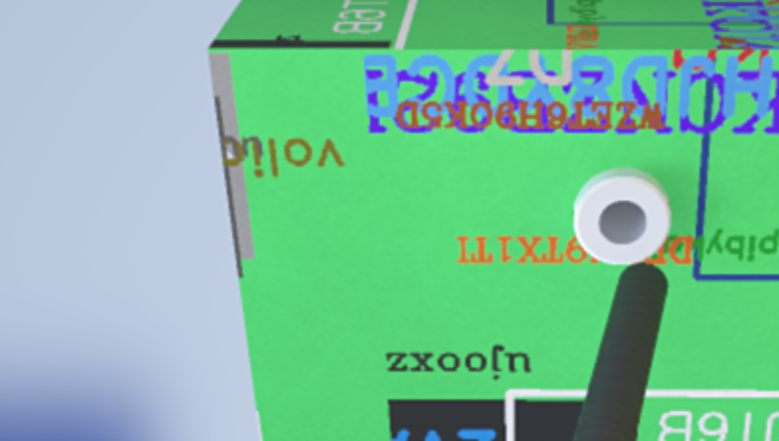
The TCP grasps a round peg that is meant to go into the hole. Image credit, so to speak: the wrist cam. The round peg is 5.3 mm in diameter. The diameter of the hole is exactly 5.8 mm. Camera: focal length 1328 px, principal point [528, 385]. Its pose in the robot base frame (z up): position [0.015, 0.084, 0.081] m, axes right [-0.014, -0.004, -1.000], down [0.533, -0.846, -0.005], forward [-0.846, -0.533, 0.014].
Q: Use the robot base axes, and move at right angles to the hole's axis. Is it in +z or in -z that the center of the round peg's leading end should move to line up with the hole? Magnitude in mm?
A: +z, 1.2 mm
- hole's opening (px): [622, 222]
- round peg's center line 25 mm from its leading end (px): [609, 418]

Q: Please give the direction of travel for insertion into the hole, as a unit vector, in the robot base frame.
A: [-1.00, 0.00, 0.00]
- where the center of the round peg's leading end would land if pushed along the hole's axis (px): [633, 204]

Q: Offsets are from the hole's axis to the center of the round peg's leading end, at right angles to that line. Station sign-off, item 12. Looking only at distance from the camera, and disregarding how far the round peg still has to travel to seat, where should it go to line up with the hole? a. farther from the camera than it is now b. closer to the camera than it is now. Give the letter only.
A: a
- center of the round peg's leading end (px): [643, 284]
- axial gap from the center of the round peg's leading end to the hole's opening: 20.2 mm

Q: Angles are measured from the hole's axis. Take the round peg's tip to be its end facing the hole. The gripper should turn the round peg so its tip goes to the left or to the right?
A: So the tip goes to the left.

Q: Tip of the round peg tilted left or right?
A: Right

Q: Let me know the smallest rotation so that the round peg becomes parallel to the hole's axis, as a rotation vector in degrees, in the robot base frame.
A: [0, 10, 1]
